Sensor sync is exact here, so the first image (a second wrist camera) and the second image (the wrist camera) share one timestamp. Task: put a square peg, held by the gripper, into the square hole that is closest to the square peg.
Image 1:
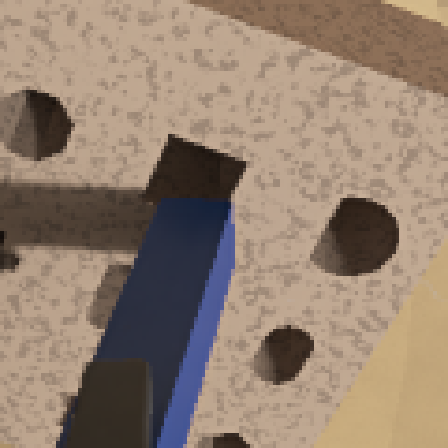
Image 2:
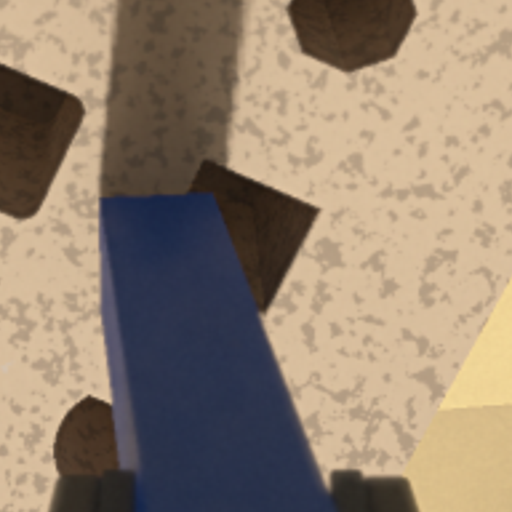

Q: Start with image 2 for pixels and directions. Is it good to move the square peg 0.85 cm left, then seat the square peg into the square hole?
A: Not yet. That move goes the wrong way. Tilt the square peg's rear end 6° left and 6° farther from the camera, pivoting on its tip. Twist it 25° clockwise, as seen from its rear end. Shift the square peg 0.85 cm right. Then guide it straight in.
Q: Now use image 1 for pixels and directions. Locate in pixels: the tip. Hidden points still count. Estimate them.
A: (199, 229)
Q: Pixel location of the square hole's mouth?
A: (193, 182)
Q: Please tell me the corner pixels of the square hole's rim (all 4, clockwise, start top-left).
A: (169, 134), (248, 162), (216, 227), (140, 200)
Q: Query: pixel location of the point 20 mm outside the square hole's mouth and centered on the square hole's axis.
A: (186, 252)
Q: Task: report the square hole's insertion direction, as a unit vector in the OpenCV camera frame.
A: [0.12, -0.55, 0.83]
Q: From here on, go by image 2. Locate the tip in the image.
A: (155, 248)
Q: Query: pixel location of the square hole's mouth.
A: (235, 238)
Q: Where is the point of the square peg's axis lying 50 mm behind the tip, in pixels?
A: (213, 484)
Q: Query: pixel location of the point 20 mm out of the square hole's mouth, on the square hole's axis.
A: (244, 334)
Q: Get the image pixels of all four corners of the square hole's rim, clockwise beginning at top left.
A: (204, 159), (321, 209), (265, 315), (150, 267)
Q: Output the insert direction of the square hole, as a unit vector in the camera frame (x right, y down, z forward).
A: [-0.02, -0.23, 0.97]
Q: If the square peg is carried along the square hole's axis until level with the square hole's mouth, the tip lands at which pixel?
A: (155, 243)
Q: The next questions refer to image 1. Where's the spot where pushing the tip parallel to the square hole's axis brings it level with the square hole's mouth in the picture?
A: (199, 224)
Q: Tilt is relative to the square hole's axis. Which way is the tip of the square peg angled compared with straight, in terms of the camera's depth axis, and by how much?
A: Away from the camera, 4°
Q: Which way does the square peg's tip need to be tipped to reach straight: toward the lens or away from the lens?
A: Toward the lens, by 4°.
